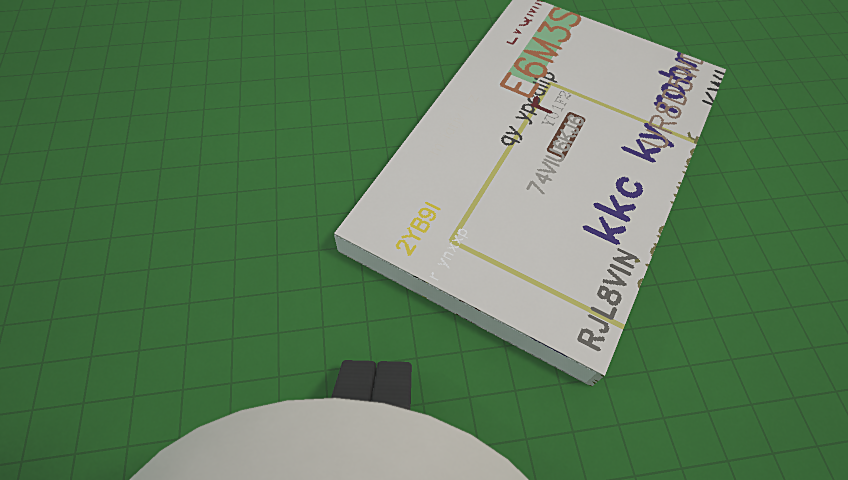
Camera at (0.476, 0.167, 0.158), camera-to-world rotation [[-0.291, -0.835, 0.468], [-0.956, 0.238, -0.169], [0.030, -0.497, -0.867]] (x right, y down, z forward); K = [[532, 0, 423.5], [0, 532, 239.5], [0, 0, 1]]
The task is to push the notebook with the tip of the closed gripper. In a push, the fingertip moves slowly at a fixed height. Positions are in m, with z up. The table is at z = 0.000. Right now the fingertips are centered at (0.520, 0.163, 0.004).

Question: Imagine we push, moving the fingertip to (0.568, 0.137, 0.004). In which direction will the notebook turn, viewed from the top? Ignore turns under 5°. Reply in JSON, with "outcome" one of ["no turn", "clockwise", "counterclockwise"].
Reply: {"outcome": "clockwise"}

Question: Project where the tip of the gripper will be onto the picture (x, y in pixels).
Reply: (414, 218)

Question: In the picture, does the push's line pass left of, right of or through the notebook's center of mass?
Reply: Left of it
